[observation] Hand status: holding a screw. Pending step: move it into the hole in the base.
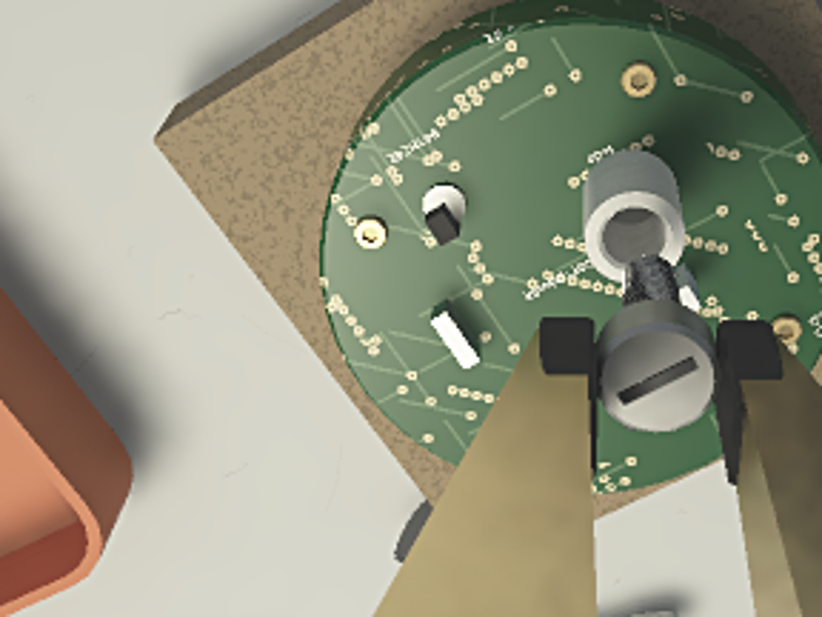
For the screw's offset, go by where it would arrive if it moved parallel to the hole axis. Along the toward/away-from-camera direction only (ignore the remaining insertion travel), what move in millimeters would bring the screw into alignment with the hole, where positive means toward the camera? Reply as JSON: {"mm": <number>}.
{"mm": 1.9}

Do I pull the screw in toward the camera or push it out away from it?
Pull it in toward the camera, 1.9 mm.

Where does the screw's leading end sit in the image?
(649, 280)

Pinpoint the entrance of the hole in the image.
(634, 238)

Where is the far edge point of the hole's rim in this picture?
(638, 267)

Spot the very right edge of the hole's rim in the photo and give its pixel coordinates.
(666, 234)

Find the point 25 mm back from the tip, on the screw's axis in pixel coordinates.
(656, 365)

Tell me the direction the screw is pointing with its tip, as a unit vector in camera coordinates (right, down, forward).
[0.05, -0.49, 0.87]

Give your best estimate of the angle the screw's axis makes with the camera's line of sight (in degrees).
24.8°

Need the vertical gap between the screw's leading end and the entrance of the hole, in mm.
10.0 mm

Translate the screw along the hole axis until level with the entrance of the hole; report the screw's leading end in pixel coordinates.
(646, 249)

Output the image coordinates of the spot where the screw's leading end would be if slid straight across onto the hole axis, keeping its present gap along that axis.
(637, 268)
